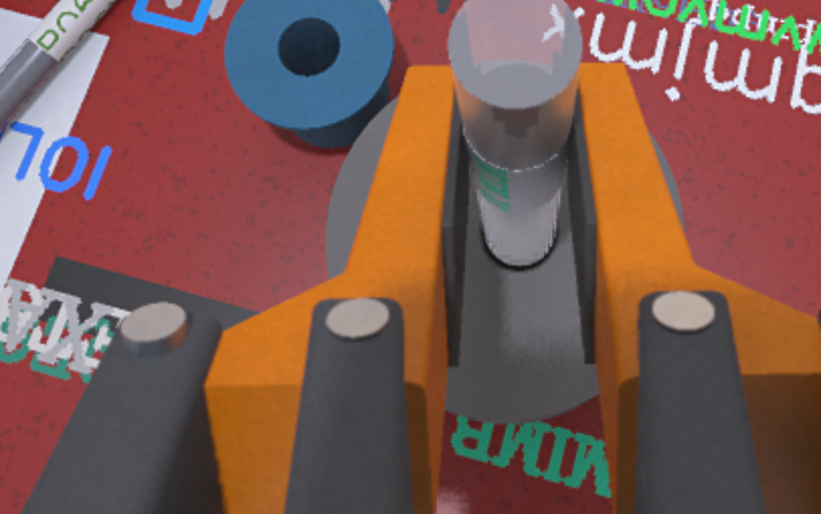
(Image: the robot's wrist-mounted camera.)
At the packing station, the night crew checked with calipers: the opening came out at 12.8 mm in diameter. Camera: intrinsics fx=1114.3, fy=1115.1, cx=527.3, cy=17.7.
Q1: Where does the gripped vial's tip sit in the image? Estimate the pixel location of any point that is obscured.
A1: (519,230)
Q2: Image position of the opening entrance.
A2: (519,232)
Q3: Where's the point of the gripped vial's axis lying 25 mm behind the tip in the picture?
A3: (519,201)
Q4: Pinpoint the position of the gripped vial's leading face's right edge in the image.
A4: (551,230)
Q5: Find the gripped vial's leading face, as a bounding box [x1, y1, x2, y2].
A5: [488, 199, 551, 262]
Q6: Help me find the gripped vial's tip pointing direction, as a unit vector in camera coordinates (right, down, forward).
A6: [0.00, 0.35, 0.94]
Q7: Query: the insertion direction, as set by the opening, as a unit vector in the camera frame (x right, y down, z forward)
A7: [0.00, 0.35, 0.94]
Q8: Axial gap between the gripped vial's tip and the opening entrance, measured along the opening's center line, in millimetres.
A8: Unclear from nearly end-on: probably 0 to 13 mm. A look from the side would help.
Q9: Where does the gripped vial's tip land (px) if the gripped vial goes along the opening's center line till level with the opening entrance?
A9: (519,230)
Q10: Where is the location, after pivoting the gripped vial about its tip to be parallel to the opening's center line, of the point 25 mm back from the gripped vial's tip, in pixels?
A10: (519,200)
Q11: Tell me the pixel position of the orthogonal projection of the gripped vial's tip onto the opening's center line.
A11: (519,232)
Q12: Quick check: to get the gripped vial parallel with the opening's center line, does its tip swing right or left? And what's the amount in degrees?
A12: 0°
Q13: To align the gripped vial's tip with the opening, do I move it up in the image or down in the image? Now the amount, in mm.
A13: Down, 0.2 mm
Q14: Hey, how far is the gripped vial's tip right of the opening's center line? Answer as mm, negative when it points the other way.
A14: 0.1
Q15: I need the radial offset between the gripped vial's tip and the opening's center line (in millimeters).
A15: 0.3 mm
